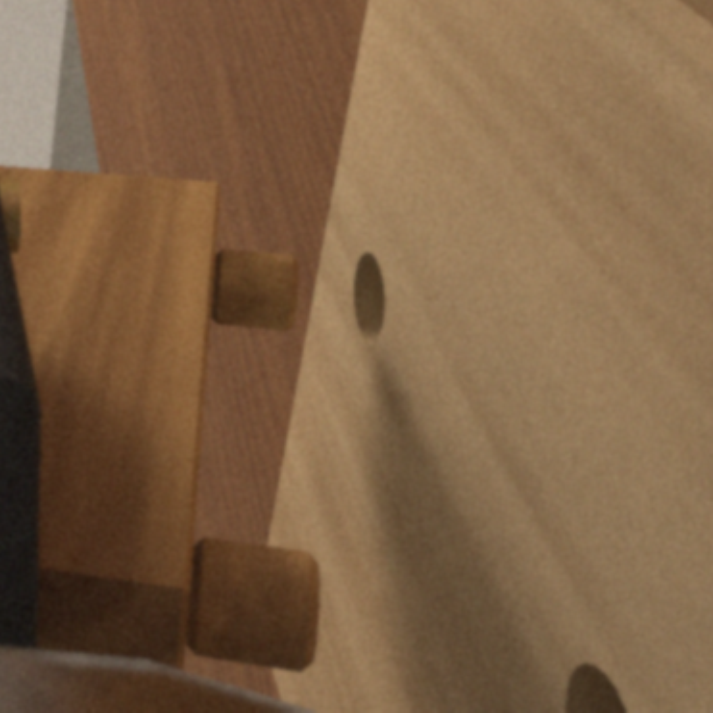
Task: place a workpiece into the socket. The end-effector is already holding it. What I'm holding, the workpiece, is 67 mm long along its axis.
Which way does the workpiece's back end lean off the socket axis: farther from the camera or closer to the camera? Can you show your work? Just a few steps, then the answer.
If it were straight, the workpiece would be seen about 74° from end-on
It's seen about 86° from end-on
Its back end leans 86 - 74 = 12° farther from the camera, so its leading end points closer to the camera
Final answer: farther

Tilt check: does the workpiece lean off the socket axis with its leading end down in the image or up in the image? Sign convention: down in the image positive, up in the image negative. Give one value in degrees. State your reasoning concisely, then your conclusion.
Leading end at (303, 420)
10 mm back along its center line: (172, 405)
If it were straight, that would be at (174, 420)
The difference has a component of 16.0 px up in the image
At about 13.01 px/mm, that's 16.0 / 13.01 = 1.2 mm
Its back end leans asin(1.2 / 10) = 7° that way, so its leading end points down in the image
Final answer: 7

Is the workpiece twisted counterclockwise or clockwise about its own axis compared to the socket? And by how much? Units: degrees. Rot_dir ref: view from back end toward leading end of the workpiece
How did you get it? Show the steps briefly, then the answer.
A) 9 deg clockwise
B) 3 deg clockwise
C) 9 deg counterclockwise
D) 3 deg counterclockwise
Across its leading end, its midline runs from (299, 458) to (307, 381)
Matched to the socket, that would run from (299, 454) to (307, 385)
So it's rolled about 9° counterclockwise
Final answer: C

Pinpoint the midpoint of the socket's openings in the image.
(460, 472)

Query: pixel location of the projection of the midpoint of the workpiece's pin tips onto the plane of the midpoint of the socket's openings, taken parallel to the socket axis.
(453, 420)

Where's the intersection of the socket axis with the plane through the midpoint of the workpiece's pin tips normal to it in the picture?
(308, 472)

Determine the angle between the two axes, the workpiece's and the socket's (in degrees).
14
